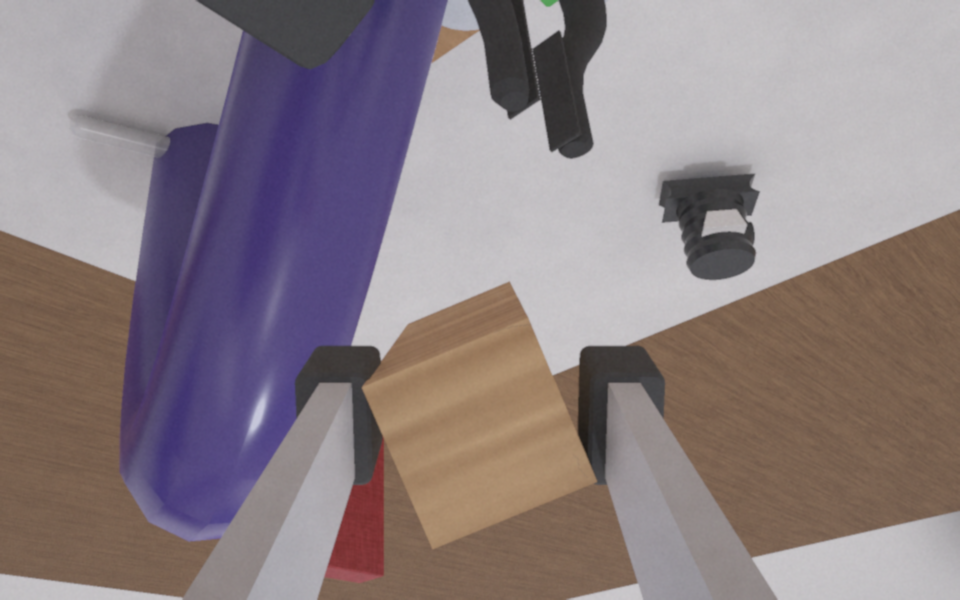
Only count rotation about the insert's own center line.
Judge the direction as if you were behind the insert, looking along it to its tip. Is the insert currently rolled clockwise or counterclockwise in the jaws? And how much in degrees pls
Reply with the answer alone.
counterclockwise, 23°
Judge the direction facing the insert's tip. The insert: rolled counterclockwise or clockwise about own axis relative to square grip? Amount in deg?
clockwise, 23°
